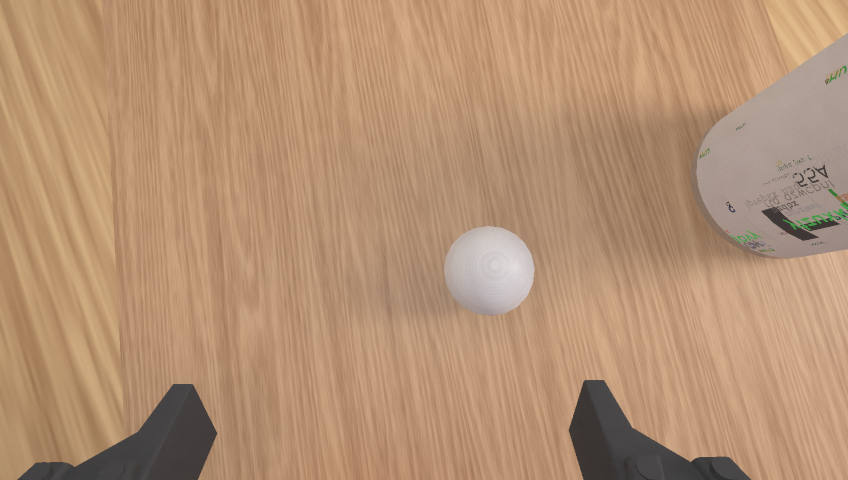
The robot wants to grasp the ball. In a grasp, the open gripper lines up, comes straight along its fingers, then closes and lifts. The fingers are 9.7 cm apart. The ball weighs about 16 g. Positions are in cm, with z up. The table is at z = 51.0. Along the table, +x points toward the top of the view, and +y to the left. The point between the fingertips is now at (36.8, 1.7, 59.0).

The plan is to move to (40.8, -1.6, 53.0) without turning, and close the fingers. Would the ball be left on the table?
No

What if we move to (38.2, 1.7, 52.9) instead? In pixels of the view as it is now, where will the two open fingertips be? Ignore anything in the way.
(283, 343) and (523, 340)

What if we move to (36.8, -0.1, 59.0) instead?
(271, 410) and (642, 407)

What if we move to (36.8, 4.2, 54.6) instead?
(198, 385) and (465, 382)
